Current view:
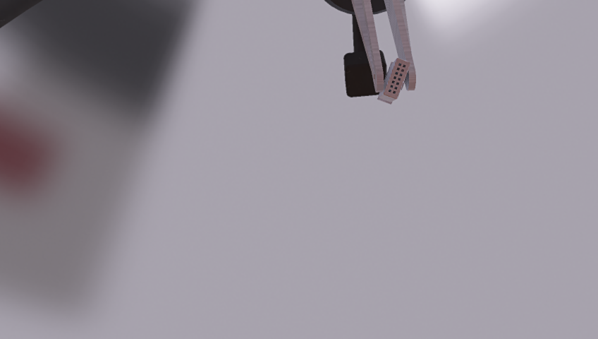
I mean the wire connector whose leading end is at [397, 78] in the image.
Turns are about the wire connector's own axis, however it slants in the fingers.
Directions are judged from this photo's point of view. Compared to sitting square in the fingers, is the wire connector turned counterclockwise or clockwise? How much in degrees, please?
clockwise, 23°

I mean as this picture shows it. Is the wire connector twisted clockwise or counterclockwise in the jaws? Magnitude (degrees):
clockwise, 23°

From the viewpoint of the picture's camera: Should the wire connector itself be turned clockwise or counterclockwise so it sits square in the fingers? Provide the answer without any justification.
counterclockwise
